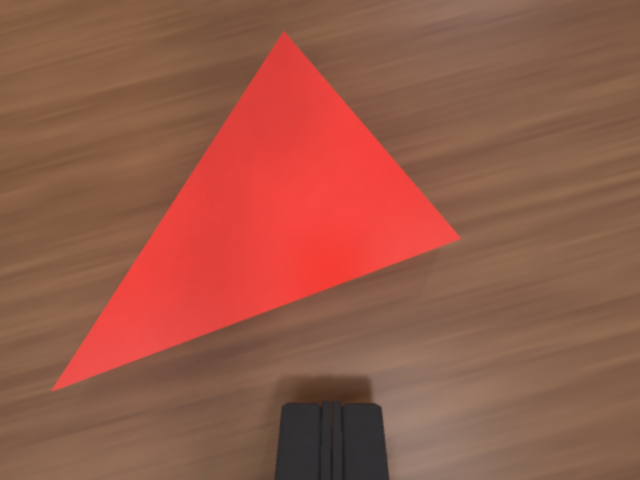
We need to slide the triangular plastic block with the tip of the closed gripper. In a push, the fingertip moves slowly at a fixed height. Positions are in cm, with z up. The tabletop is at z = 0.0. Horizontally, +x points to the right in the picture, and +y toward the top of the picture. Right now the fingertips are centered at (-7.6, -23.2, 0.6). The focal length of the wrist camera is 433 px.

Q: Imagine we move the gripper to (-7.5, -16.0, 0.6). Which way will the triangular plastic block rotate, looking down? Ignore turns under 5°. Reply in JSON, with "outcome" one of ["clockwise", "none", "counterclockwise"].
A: {"outcome": "counterclockwise"}

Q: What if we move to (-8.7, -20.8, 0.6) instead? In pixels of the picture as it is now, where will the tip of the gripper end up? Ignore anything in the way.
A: (286, 313)

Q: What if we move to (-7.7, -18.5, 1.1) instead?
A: (324, 216)

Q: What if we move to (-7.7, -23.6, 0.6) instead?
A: (327, 432)

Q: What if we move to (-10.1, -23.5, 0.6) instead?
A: (228, 424)
